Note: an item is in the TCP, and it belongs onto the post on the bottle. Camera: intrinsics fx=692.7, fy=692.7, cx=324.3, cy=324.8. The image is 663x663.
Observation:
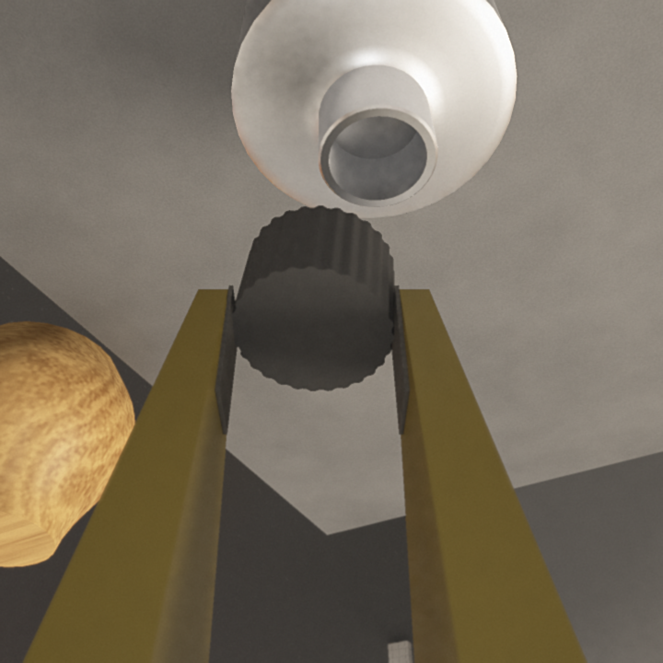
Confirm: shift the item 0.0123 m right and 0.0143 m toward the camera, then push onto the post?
No. Swing the item's back end 4 degrees right and 7 degrees away from the camera, pivoting on its leading end. Then make that move, and push it straight on.
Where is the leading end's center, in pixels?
(321,269)
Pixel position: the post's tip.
(377,160)
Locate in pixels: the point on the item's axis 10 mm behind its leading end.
(316,300)
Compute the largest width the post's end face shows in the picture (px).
115
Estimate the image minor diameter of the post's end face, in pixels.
97
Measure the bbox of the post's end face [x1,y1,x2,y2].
[320, 108, 435, 206]
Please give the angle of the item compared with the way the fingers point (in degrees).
8
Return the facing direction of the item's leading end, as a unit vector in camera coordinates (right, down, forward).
[0.08, -0.64, 0.76]
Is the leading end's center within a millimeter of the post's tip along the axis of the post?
No
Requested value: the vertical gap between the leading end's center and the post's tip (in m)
0.0159
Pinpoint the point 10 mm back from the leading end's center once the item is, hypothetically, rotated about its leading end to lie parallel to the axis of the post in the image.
(320,304)
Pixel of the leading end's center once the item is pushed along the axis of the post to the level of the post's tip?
(321,219)
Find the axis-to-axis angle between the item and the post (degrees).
8
